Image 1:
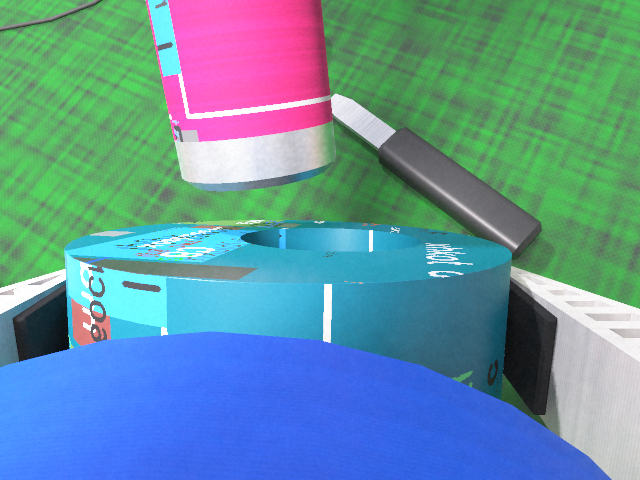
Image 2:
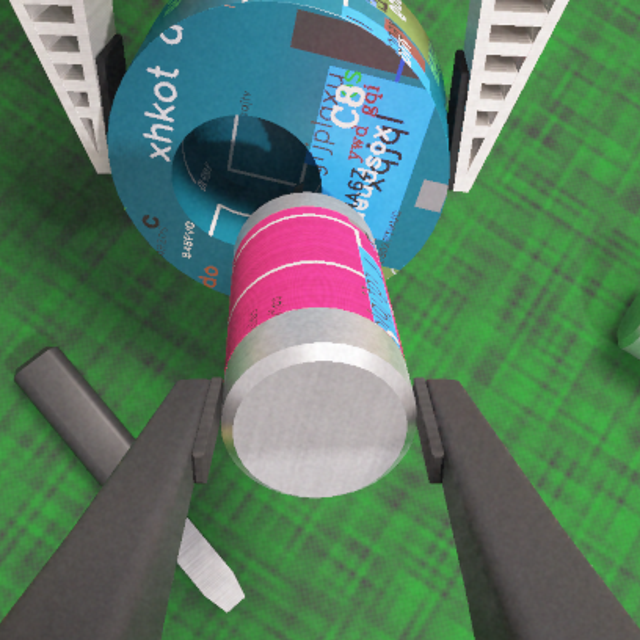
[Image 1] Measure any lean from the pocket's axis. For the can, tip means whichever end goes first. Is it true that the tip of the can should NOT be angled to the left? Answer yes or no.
no
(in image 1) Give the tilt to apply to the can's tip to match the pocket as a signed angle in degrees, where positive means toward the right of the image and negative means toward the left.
-8°
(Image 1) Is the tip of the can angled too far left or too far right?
Too far right
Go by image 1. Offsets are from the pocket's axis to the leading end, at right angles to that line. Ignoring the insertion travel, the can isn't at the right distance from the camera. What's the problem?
It's too far from the camera.
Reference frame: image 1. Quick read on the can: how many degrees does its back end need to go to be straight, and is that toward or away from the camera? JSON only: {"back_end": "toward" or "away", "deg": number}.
{"back_end": "away", "deg": 11}
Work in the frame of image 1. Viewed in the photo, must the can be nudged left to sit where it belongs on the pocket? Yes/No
No
